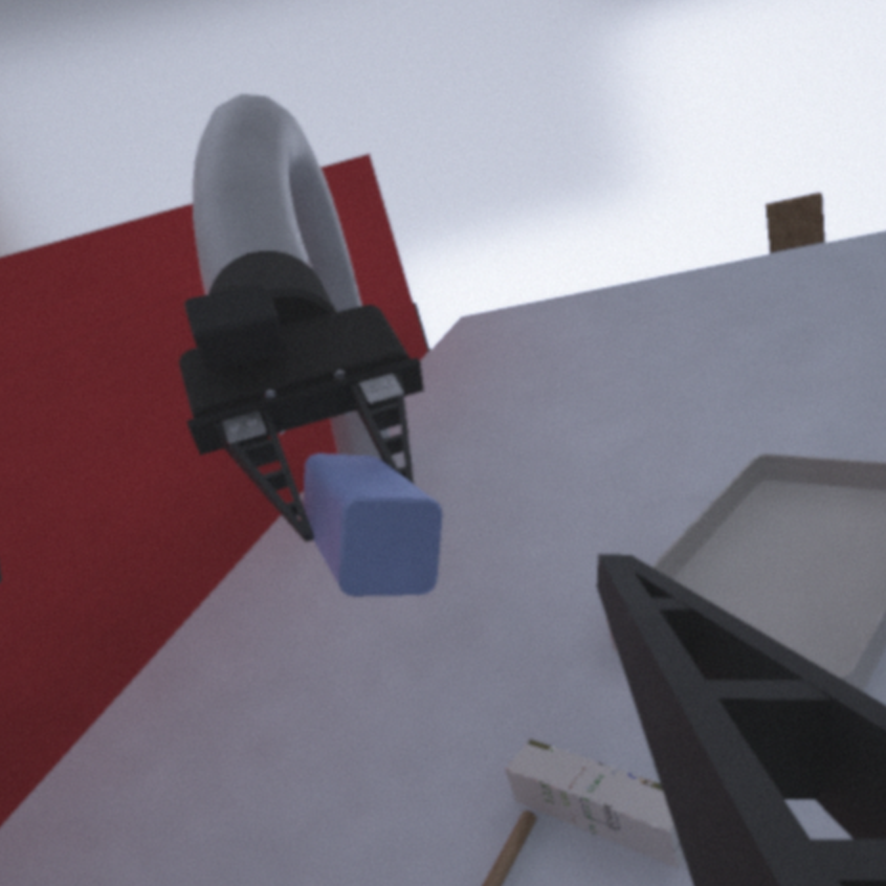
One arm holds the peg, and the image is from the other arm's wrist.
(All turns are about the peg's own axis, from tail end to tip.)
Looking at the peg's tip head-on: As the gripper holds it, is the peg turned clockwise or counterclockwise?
clockwise

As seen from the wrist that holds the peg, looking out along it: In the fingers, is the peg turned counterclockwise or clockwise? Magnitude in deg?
counterclockwise, 20 deg
